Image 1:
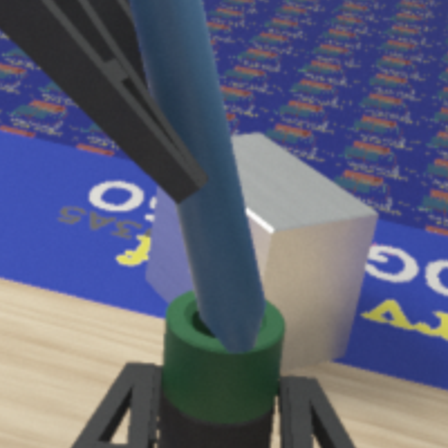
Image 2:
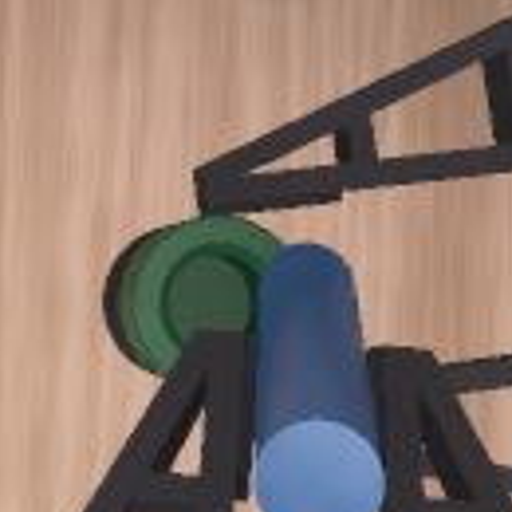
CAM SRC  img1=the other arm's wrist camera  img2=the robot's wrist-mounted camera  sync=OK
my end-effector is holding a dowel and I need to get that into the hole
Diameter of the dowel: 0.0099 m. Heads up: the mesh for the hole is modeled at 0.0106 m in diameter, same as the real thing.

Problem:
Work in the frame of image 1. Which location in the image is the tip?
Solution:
[241, 347]
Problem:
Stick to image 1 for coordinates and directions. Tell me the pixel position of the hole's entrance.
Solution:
[225, 316]
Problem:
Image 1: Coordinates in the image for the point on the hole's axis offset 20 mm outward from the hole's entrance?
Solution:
[236, 202]
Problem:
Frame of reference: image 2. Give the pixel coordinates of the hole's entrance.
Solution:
[220, 304]
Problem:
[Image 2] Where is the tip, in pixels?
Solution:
[306, 271]
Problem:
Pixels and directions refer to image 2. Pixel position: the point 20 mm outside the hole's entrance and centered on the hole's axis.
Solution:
[253, 305]
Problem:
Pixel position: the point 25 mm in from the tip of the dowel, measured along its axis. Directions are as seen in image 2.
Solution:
[310, 353]
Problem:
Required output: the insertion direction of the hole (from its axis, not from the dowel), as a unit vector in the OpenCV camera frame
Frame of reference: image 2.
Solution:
[-0.09, 0.18, 0.98]
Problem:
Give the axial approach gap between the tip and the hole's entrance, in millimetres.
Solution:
0.9
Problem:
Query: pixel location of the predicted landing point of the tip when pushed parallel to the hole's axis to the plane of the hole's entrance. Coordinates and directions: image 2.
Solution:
[304, 272]
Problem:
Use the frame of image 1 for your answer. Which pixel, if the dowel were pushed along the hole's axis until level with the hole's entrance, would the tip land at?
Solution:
[240, 352]
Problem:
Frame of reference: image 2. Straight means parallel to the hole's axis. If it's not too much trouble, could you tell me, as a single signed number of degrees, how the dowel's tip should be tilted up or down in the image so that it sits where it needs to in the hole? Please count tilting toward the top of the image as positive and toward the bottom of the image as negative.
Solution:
-18°
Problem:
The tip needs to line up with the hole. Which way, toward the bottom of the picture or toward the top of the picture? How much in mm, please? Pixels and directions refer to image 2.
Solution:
3.3 mm down
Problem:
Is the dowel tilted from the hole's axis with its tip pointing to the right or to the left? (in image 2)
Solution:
right
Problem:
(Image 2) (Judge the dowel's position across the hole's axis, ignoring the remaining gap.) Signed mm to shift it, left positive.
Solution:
9.0 mm
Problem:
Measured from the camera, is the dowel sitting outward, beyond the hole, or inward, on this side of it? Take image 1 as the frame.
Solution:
Inward
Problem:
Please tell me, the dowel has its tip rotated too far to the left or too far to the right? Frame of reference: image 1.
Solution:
Too far to the right.
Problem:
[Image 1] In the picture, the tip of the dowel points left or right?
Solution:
right
